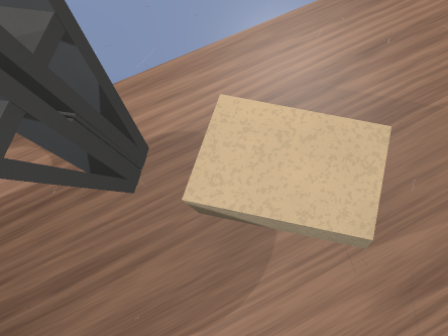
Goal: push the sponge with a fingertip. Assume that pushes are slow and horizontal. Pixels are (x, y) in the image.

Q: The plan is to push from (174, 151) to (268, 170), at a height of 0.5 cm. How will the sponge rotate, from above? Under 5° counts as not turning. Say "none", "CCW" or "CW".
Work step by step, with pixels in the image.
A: In the image, it goes mostly right.
The center of mass is at (292, 170). Projected to the push's height, it's at (293, 175).
The push's line passes through the center of mass.
Pushing right, through the center of mass, slides it with almost no turn.
Answer: none
